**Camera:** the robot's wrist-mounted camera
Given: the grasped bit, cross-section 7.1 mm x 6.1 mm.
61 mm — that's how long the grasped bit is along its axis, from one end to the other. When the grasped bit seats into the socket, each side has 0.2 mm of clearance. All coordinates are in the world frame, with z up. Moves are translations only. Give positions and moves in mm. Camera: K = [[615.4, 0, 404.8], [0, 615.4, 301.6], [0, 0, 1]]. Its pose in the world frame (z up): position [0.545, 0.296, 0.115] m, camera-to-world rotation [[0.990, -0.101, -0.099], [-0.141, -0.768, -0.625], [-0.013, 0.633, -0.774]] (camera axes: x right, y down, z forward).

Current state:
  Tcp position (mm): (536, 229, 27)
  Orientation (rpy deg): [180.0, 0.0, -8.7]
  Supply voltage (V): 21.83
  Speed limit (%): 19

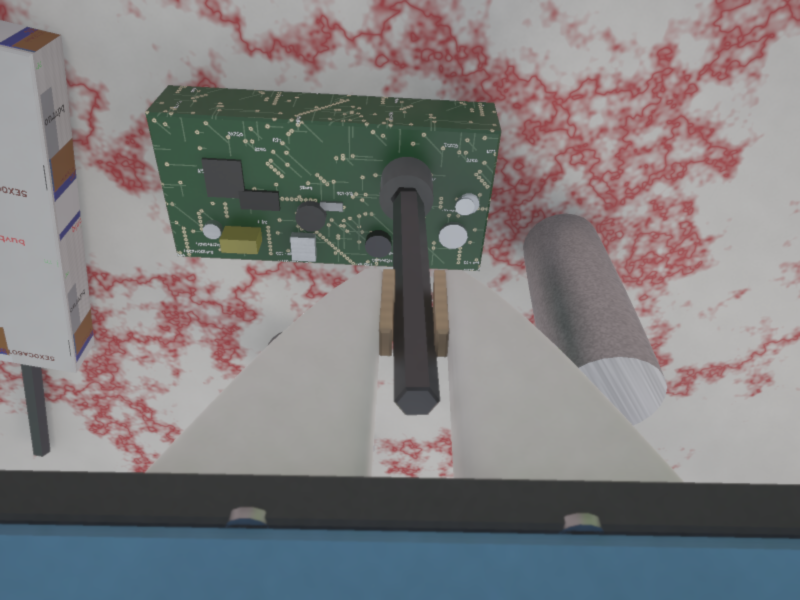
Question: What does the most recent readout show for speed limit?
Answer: 19%
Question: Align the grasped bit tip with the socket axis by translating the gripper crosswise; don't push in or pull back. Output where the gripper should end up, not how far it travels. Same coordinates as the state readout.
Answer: (535, 226, 27)
